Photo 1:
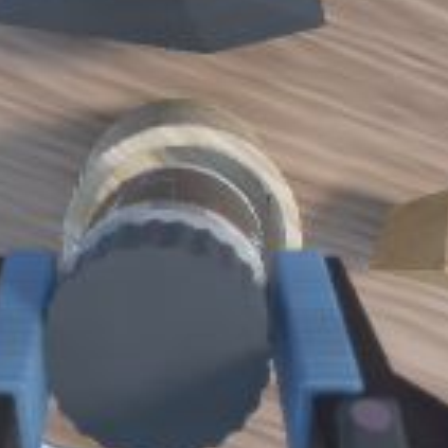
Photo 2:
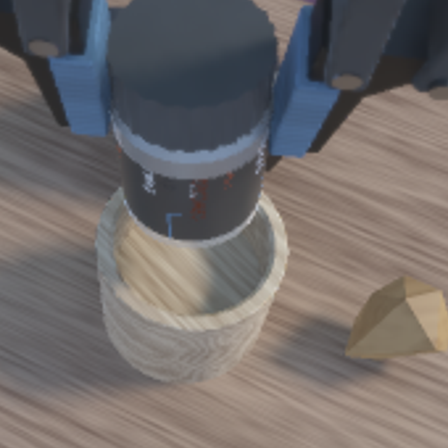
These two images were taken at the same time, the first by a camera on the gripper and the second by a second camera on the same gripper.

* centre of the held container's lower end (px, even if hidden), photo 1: x=176, y=244
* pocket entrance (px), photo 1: x=182, y=243
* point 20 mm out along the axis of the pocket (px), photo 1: x=184, y=276
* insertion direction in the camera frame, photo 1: [-0.01, -0.22, 0.97]
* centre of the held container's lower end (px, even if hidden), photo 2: x=192, y=194
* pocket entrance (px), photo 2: x=192, y=240
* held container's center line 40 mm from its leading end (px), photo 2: x=191, y=74
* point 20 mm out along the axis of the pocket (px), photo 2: x=198, y=197
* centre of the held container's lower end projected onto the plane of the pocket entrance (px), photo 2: x=188, y=225
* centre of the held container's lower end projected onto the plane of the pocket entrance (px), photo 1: x=175, y=223
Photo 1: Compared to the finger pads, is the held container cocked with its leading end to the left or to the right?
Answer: right
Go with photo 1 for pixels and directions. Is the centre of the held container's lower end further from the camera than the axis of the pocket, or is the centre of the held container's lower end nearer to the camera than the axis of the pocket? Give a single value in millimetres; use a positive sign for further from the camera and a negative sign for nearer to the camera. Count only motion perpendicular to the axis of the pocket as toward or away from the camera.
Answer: -4.5
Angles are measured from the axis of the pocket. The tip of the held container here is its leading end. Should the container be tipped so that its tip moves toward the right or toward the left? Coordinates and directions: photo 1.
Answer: Its tip should move toward the left.
